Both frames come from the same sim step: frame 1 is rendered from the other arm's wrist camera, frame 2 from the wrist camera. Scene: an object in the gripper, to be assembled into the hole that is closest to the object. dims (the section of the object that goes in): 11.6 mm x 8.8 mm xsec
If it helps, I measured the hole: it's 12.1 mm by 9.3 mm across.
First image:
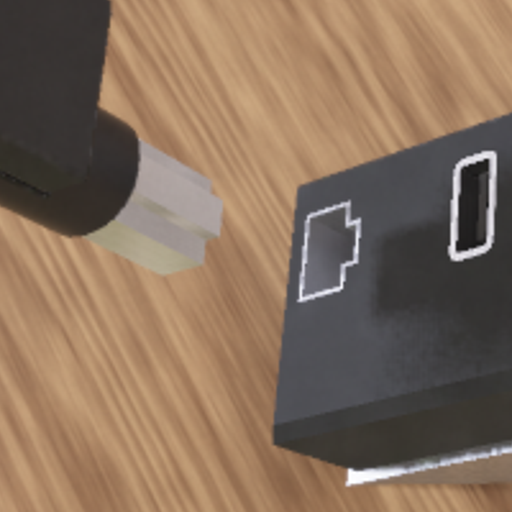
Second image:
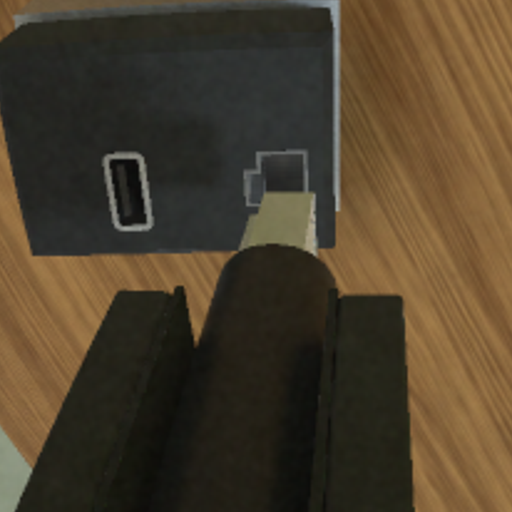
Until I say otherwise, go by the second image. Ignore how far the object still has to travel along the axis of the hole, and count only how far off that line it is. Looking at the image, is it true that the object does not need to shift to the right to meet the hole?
Yes

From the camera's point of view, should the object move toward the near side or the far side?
Toward the far side.

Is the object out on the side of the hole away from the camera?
No

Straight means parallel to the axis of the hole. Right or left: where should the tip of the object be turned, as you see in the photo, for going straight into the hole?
left

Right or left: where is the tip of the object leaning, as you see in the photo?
right
